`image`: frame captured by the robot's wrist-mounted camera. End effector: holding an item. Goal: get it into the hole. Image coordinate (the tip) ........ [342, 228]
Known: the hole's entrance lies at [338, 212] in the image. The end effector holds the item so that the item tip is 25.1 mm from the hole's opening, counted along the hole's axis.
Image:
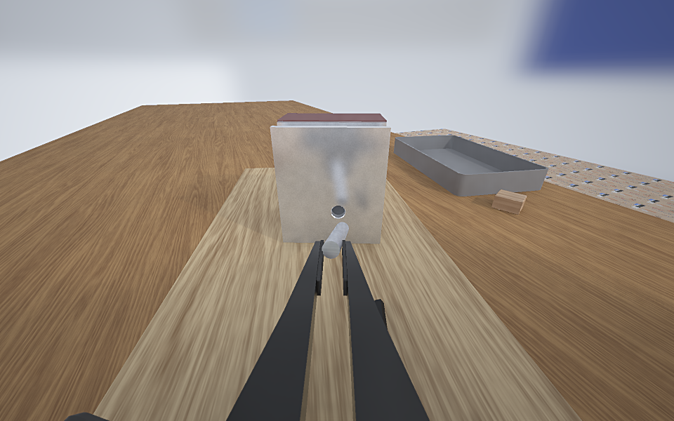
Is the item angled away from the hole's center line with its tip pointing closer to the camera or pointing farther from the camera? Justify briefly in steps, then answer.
Tip at [342, 228]
50 mm back along its center line: [333, 245]
If it were straight, that would be at [341, 269]
The difference has a component of 20.8 px closer to the camera
At about 1.27 px/mm, that's 20.8 / 1.27 = 16.4 mm
Its tail end leans asin(16.4 / 50) = 19° that way, so its tip points farther from the camera
Final answer: Farther
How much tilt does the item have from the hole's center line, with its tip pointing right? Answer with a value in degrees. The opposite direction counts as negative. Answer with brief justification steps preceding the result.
Tip at [342, 228]
50 mm back along its center line: [333, 245]
If it were straight, that would be at [341, 269]
The difference has a component of 9.0 px left
At about 1.58 px/mm, that's 9.0 / 1.58 = 5.7 mm
Its tail end leans asin(5.7 / 50) = 7° that way, so its tip points right
Final answer: 7
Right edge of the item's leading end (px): [348, 228]
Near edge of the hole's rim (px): [338, 206]
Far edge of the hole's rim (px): [338, 218]
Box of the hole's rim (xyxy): [331, 206, 344, 218]
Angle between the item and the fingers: 19 degrees
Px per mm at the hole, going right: 1.1
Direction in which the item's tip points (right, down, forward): [0.13, -0.14, 0.98]
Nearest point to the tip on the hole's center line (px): [337, 226]
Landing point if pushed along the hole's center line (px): [342, 213]
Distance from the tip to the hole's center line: 4.2 mm
